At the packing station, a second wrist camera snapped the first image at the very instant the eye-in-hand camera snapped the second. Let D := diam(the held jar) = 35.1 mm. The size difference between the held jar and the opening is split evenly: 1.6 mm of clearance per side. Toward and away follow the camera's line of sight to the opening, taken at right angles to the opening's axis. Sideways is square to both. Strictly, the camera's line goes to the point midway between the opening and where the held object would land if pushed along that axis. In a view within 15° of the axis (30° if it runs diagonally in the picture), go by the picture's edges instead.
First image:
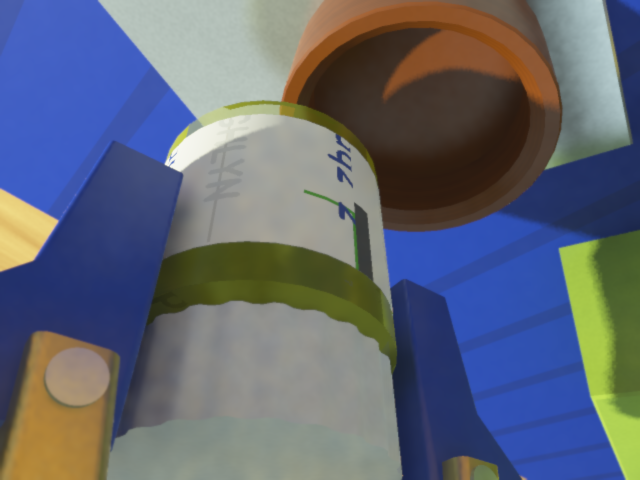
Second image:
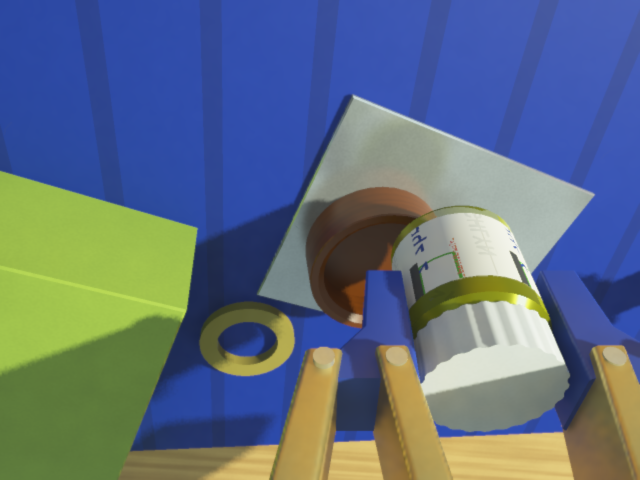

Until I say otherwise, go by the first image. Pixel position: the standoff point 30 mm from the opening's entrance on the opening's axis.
(409, 276)
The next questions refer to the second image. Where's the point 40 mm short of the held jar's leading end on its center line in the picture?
(483, 361)
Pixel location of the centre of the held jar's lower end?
(450, 249)
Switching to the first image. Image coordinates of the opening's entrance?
(413, 140)
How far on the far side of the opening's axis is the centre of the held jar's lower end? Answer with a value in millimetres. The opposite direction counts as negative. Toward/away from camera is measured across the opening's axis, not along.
5.9
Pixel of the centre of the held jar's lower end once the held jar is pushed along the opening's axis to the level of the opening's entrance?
(283, 146)
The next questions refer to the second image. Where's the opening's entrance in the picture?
(383, 276)
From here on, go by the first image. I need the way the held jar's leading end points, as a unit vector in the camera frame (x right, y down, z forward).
[-0.01, -0.74, 0.67]
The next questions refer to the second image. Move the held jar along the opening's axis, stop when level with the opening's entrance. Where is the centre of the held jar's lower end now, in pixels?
(440, 230)
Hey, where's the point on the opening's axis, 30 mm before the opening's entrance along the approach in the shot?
(406, 344)
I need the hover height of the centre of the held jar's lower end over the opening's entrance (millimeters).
10.0 mm
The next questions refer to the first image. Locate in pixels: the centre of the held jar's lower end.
(272, 182)
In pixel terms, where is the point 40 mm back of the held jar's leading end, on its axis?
(254, 408)
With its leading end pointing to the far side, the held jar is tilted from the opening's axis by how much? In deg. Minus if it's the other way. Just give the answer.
1
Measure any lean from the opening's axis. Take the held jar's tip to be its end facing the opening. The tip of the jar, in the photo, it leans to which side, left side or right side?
left
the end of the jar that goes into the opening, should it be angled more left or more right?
right
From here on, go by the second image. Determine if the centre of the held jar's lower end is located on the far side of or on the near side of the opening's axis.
Near side
